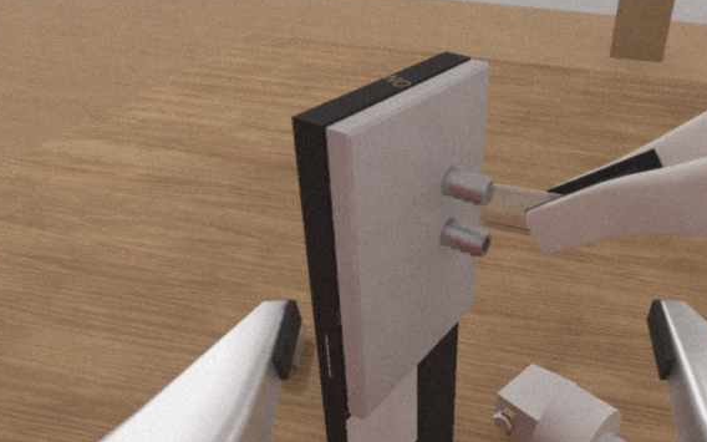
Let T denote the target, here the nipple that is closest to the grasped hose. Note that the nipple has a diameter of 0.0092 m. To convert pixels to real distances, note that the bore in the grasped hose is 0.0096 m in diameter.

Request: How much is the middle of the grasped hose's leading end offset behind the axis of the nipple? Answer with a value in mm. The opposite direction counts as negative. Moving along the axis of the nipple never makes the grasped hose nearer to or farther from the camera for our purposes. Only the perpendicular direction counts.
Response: -4
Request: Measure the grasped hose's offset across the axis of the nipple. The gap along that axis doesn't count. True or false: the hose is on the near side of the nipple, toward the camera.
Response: True
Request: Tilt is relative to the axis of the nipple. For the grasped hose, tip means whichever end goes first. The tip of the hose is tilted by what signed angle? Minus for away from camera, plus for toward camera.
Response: -3°
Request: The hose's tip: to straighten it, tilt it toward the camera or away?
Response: Toward, by 3°.
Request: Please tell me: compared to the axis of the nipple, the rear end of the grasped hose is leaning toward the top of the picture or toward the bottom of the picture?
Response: up
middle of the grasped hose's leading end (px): [489, 205]
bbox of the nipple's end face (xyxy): [483, 181, 495, 205]
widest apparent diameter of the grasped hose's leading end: 44 px
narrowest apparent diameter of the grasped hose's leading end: 19 px
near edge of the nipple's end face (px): [484, 191]
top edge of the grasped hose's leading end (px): [494, 183]
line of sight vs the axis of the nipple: 67°
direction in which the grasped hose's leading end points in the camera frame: [-0.88, -0.18, 0.44]
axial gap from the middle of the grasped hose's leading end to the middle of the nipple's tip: 3 mm
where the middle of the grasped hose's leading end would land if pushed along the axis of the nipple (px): [480, 202]
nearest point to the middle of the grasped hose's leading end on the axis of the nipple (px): [498, 196]
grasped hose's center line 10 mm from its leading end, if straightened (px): [521, 215]
